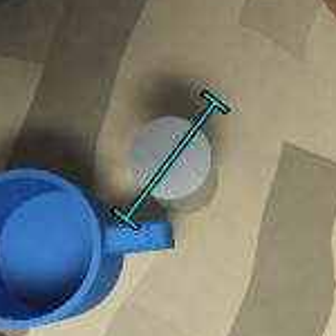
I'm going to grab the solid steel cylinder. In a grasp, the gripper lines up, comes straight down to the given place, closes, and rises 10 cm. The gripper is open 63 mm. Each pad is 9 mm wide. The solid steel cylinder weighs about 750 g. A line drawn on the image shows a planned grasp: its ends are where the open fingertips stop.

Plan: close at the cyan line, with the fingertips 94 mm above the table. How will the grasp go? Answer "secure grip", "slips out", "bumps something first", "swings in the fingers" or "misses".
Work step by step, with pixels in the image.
Open fingertips: (125, 219) and (215, 102)
Way in: clear.
The fingers overlap it by 4 mm from their tips.
Width at the pads: 34 mm
Once gripped, the pads press on it head-on.
Weight: about 750 g
Center of mass: (178, 170), 0 mm horizontally from the middle of where it's gripped
The pads can hold that.
Answer: secure grip
